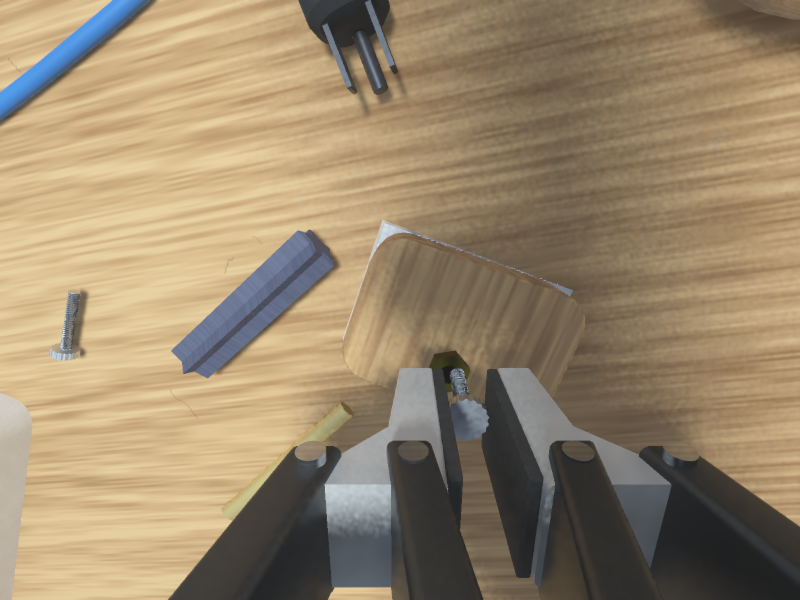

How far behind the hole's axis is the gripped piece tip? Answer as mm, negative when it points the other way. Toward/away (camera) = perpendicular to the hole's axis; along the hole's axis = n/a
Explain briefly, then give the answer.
Tip at (457, 374), hole at (448, 374)
Gap along the axis ≈ 4.3 mm
Pushed straight in, it lands at (455, 368)
Its miss has a component of 4.9 px toward the viewer
Scale that way ≈ 3.33 px/mm
Offset = 4.9 / 3.33 = 1.5 mm
So: -1.5

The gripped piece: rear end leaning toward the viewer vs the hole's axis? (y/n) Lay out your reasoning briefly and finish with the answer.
If it were straight, the gripped piece would be seen about 24° from end-on
It's seen about 21° from end-on
Its rear end leans 24 - 21 = 3° toward the viewer, so its tip points away from the viewer
So: Yes

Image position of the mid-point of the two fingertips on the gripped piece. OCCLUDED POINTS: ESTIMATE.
(462, 408)

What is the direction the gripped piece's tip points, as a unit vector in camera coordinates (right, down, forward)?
[0.06, -0.20, 0.98]

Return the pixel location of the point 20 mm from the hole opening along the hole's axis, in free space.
(455, 408)

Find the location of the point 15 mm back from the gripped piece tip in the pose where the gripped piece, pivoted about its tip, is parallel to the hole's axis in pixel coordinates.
(463, 399)
